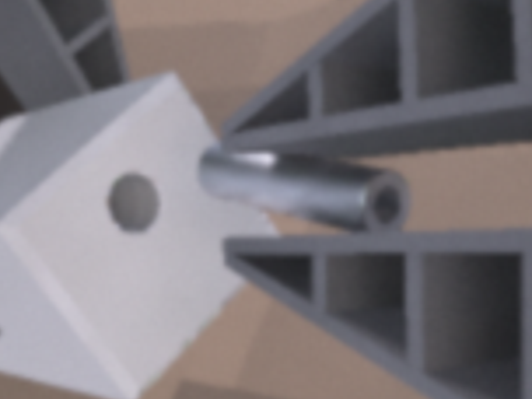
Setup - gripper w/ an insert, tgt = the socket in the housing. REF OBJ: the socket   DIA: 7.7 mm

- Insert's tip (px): (221, 169)
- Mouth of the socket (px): (136, 203)
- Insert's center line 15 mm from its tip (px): (303, 187)
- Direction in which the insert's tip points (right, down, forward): [-0.58, -0.17, 0.80]
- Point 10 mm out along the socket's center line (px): (179, 199)
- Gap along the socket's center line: 0.0159 m
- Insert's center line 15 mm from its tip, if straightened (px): (306, 159)
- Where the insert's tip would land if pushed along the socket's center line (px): (149, 178)

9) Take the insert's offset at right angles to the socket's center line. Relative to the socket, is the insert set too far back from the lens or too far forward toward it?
Too far back from the lens, 2.3 mm.

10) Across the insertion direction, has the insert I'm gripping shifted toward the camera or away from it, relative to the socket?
It has shifted away from the camera.

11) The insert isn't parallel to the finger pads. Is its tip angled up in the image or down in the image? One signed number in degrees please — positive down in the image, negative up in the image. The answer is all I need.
-11

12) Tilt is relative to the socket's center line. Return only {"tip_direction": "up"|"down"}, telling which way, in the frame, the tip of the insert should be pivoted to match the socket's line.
{"tip_direction": "down"}

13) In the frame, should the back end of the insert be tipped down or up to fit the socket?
up

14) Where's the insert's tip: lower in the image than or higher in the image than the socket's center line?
Higher

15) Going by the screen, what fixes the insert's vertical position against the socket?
Bring it lower

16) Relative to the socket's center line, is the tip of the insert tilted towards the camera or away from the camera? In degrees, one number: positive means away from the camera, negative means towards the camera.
2
